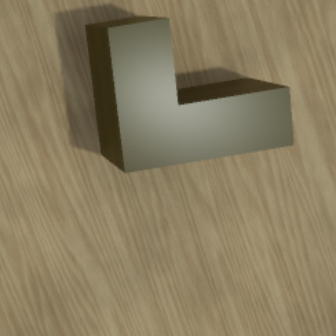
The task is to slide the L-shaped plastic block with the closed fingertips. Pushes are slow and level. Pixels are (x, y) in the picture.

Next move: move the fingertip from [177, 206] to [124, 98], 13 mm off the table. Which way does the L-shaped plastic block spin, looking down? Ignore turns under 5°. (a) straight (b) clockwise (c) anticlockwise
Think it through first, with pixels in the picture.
In the picture, it goes mostly up.
The center of mass is at [169, 103].
The push's line passes left of the center of mass.
Pushing up, left of the center of mass, turns it clockwise.
Answer: b
